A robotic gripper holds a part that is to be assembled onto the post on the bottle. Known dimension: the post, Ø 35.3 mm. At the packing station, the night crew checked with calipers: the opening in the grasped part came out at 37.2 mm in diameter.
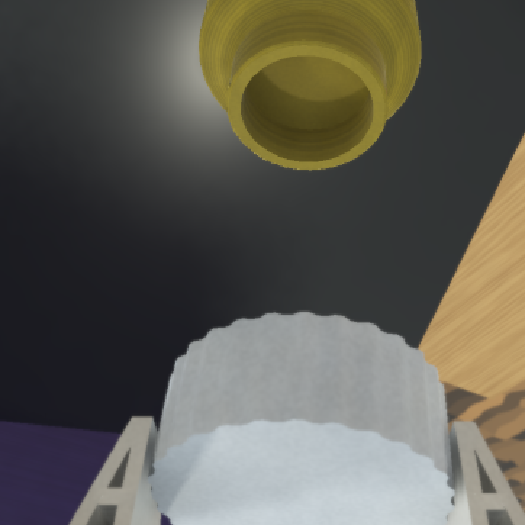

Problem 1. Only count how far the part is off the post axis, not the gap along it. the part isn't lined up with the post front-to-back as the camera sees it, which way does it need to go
forward, toward the camera
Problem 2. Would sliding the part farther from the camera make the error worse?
Yes
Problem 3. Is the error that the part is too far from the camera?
Yes
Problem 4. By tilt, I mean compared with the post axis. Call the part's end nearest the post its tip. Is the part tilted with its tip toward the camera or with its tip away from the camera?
It's tilted 2.8° with its tip away from the camera.
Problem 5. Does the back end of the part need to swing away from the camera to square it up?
Yes
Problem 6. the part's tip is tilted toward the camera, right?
no
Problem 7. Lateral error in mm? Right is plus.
2.1 mm
